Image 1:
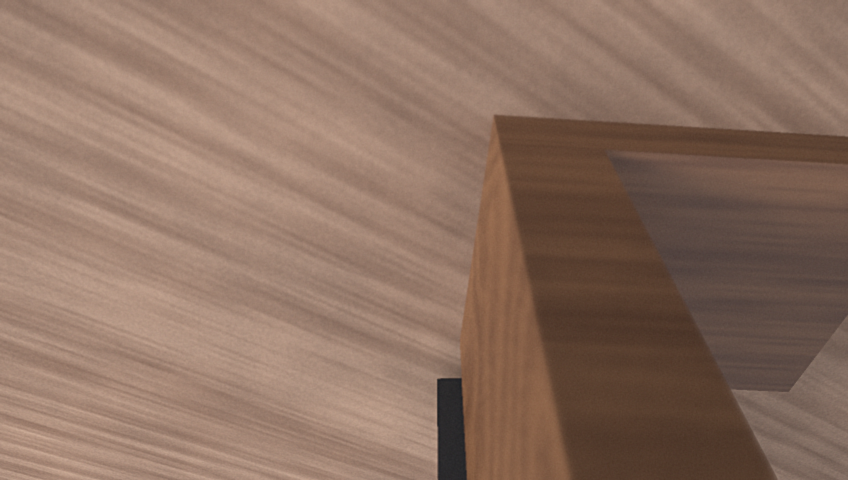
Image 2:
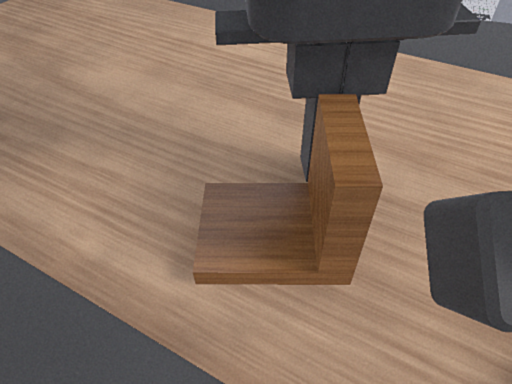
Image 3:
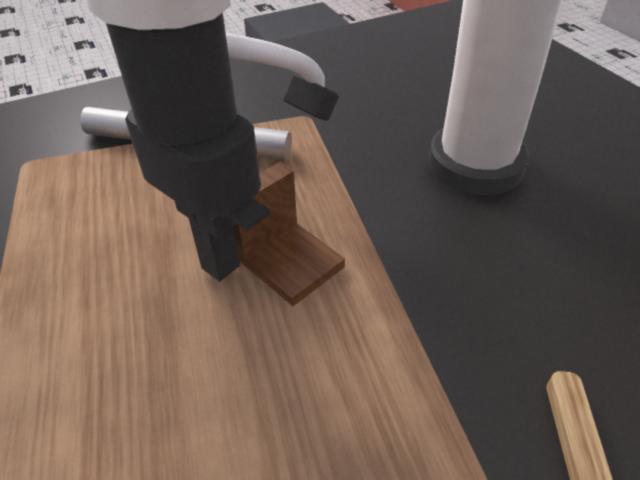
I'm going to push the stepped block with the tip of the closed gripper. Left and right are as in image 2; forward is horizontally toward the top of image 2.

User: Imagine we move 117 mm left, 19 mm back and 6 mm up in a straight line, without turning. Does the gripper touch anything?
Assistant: Yes
